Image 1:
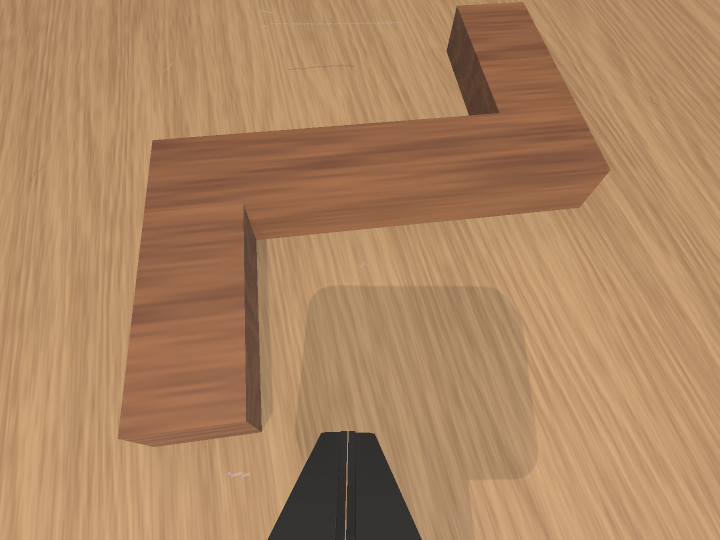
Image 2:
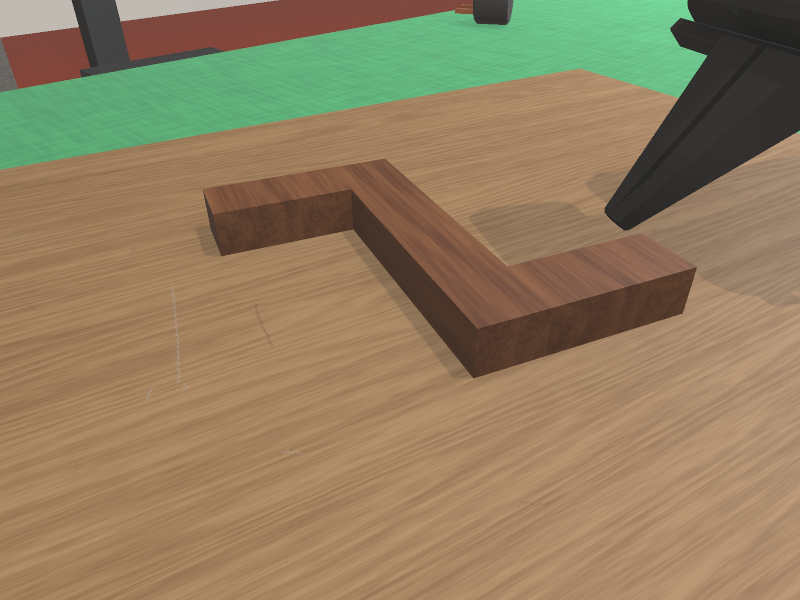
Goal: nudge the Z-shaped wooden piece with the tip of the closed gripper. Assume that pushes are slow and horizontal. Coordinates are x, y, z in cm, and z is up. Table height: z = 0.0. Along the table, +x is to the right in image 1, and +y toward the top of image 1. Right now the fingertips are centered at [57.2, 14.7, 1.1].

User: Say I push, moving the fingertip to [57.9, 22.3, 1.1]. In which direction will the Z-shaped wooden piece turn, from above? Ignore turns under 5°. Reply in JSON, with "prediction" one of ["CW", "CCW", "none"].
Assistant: {"prediction": "none"}

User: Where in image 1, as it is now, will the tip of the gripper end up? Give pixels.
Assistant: [374, 153]
